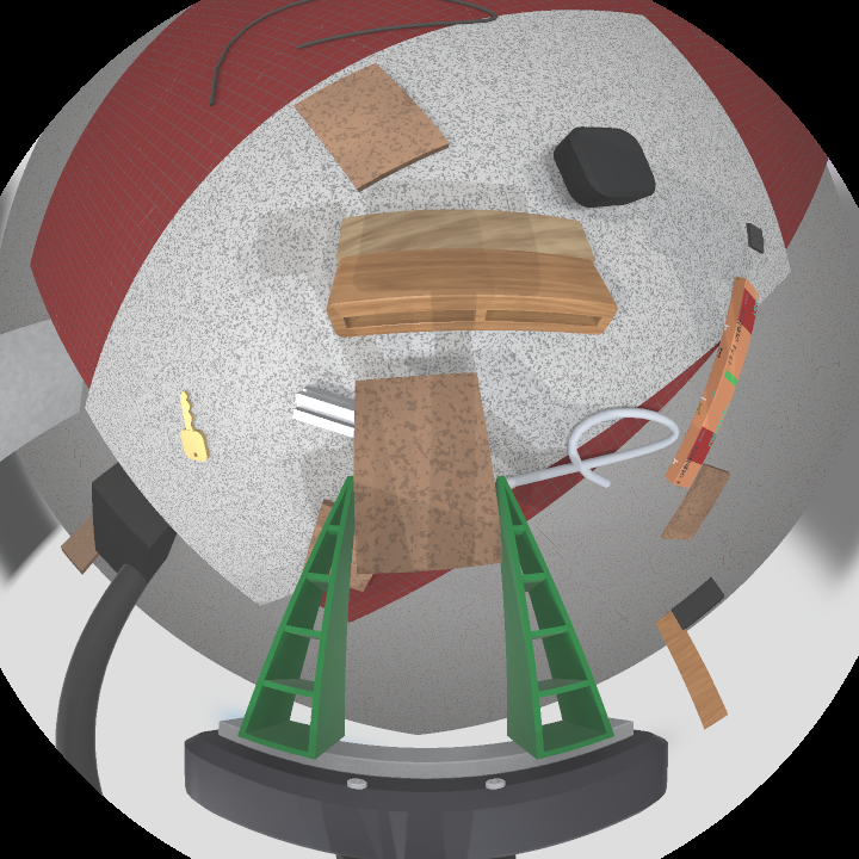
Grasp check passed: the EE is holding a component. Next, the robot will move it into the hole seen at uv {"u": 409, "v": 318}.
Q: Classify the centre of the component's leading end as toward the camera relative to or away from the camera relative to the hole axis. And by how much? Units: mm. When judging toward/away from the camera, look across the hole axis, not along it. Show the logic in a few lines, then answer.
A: Leading end at [416, 379], hole at [409, 318]
Gap along the axis ≈ 16.8 mm
Pushed straight in, it lands at [415, 349]
Its miss has a component of 31.7 px away from the camera
Scale that way ≈ 1.42 px/mm
Offset = 31.7 / 1.42 = 22.3 mm
Final answer: away, 22.3 mm
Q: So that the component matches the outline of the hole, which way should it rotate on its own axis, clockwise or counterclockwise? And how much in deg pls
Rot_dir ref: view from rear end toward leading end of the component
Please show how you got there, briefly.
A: Across its leading end, its midline runs from [356, 383] to [475, 375]
Matched to the hole, that would run from [357, 385] to [476, 374]
So it's rolled about 2° clockwise
Final answer: counterclockwise, 2°
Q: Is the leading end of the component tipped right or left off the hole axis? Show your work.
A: Leading end at [416, 379]
50 mm back along its center line: [424, 489]
If it were straight, that would be at [418, 489]
The difference has a component of 6.1 px right
At about 2.56 px/mm, that's 6.1 / 2.56 = 2.4 mm
Its rear end leans asin(2.4 / 50) = 3° that way, so its leading end points left
Final answer: left
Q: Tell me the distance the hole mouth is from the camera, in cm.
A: 13.0 cm
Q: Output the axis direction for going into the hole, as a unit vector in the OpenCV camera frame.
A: [-0.03, -0.93, 0.38]
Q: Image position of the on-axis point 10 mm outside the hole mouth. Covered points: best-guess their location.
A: [409, 335]
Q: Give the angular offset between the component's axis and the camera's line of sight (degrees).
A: 58°
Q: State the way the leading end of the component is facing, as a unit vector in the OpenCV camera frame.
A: [-0.08, -0.92, 0.37]
